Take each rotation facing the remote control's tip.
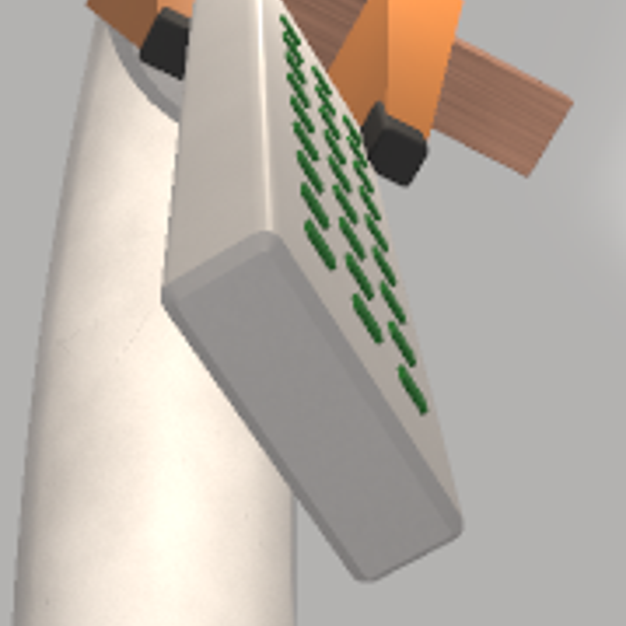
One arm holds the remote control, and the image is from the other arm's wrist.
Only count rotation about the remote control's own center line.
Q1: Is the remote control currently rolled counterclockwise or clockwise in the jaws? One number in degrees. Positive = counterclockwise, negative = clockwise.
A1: -32

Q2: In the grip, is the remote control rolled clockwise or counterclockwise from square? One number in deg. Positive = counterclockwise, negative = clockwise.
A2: -32
